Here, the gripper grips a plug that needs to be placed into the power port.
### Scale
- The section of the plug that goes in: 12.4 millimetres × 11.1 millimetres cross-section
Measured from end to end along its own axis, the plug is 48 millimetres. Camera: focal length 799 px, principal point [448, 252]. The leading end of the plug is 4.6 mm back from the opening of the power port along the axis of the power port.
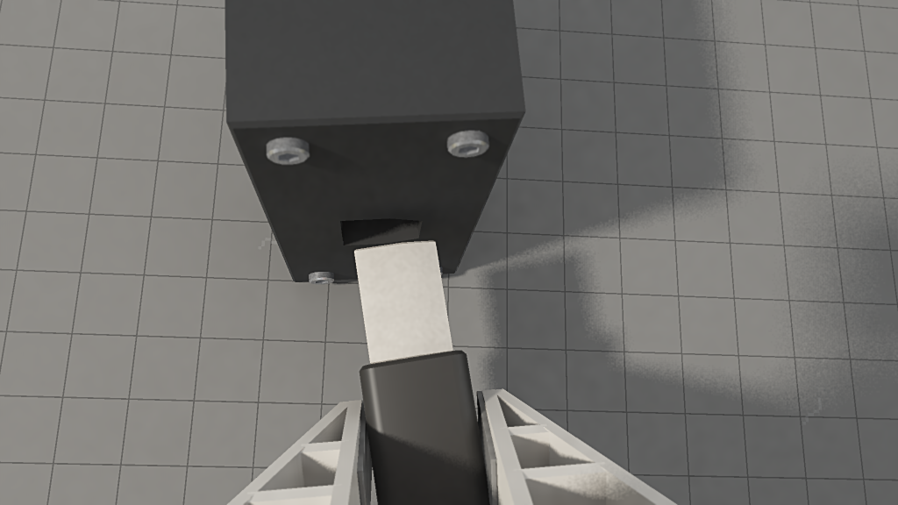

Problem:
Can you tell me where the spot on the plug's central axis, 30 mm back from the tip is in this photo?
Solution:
[429, 466]
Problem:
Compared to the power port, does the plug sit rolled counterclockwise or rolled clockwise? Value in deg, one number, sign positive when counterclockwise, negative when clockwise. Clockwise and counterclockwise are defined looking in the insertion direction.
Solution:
4
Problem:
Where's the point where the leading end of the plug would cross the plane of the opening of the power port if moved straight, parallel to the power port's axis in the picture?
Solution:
[394, 221]
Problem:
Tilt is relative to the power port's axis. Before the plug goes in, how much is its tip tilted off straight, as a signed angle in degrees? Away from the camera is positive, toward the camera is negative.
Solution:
-3°
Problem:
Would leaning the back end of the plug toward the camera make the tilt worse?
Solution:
No
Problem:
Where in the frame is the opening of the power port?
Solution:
[381, 231]
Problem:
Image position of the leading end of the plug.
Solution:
[396, 252]
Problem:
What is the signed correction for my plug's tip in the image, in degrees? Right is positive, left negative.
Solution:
5°
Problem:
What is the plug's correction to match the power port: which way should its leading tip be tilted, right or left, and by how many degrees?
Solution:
Right, 5 degrees
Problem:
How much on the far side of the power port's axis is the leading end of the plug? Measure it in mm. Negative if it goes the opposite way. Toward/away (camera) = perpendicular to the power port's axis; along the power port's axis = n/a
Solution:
-4.7
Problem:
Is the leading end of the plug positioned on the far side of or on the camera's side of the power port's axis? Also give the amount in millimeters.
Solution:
Camera's side, 4.7 mm
